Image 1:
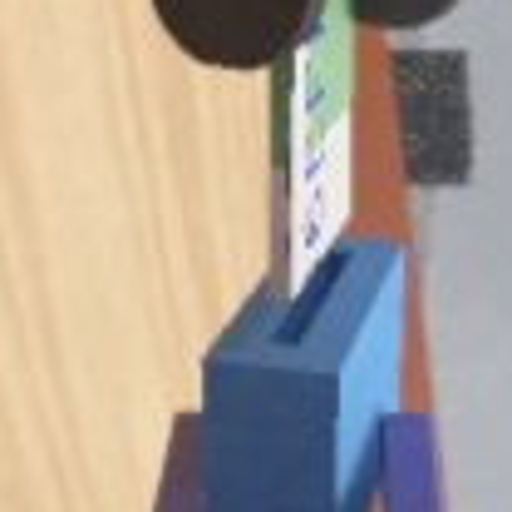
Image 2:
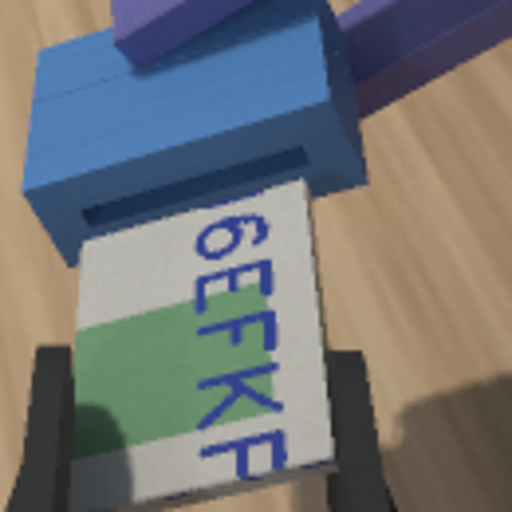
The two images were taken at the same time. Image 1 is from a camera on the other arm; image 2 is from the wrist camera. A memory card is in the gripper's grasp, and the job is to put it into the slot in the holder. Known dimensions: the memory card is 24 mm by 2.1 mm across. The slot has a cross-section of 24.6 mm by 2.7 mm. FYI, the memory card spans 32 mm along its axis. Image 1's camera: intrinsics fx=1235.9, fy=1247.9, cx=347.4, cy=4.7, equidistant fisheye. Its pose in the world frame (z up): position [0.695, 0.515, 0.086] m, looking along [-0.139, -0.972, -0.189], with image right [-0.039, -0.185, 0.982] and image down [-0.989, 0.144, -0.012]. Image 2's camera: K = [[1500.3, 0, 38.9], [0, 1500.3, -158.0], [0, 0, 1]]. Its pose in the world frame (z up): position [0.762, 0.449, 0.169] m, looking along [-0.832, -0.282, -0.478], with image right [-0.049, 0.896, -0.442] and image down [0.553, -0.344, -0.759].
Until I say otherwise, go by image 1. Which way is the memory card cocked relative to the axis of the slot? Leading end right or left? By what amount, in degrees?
0 degrees

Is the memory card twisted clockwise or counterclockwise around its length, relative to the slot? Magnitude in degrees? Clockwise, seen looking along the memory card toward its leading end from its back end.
0 degrees

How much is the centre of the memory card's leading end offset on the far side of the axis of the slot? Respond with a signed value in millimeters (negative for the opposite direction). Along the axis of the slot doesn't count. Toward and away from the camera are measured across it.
0.1

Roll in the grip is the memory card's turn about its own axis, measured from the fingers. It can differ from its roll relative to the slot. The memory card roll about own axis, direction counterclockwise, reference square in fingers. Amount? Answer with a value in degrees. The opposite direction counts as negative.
22
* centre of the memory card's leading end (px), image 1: [312, 254]
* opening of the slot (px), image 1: [314, 293]
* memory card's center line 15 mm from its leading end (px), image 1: [314, 99]
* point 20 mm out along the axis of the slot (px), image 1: [317, 87]
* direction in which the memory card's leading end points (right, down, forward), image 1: [-0.02, 0.99, 0.15]
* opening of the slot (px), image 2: [193, 187]
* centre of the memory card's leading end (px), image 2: [194, 217]
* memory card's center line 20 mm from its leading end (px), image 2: [197, 378]
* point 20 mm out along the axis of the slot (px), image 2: [196, 341]
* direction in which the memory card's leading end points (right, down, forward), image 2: [0.08, -0.51, 0.86]
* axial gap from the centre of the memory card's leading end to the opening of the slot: 3.9 mm
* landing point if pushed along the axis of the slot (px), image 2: [194, 189]
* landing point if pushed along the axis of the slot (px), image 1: [311, 293]

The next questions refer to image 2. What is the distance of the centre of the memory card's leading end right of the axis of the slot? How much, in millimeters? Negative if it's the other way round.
0.1
